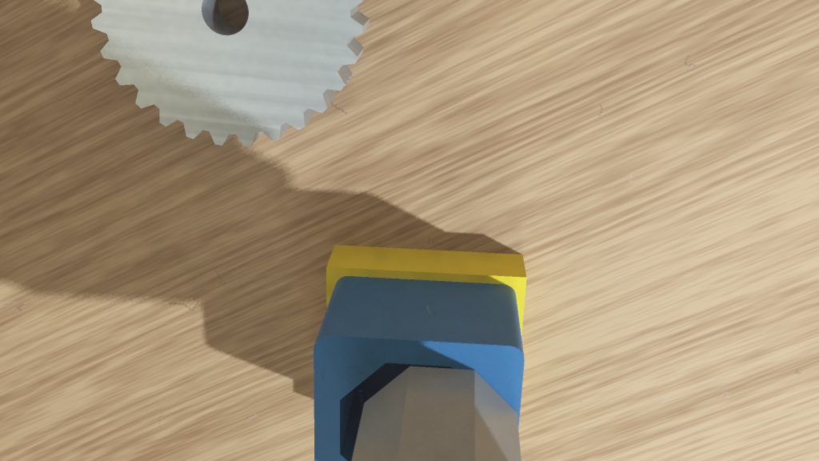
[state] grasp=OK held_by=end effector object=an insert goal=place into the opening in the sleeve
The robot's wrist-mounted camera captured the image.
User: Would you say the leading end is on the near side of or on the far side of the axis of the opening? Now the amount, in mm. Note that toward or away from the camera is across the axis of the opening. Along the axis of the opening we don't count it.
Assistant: 0 mm
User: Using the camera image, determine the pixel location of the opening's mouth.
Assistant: (415, 431)
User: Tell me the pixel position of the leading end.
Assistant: (438, 434)
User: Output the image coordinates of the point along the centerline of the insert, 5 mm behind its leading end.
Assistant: (437, 451)
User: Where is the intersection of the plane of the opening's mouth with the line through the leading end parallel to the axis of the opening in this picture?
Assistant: (439, 433)
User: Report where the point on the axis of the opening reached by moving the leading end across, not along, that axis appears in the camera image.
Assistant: (415, 432)
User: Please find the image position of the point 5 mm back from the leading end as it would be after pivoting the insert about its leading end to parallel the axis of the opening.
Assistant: (438, 451)
